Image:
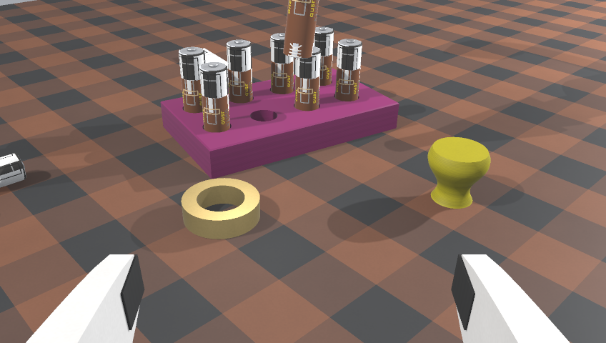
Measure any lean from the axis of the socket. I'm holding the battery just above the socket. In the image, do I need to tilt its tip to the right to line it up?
Yes
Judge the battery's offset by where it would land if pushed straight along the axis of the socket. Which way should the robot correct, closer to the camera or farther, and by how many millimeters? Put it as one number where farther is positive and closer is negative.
+27.4 mm
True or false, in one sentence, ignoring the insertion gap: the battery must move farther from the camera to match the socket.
True, it must move farther from the camera.
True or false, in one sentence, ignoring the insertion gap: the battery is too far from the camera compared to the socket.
False, it is not too far from the camera.
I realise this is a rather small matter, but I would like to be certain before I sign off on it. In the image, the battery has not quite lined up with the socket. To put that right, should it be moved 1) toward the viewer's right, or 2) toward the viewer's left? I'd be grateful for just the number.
2
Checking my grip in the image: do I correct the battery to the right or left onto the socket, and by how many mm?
Left, 17.7 mm
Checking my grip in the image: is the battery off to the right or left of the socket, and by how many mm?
Right, 17.7 mm
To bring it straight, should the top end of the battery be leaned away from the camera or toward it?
Lean it 5 degrees toward the camera.
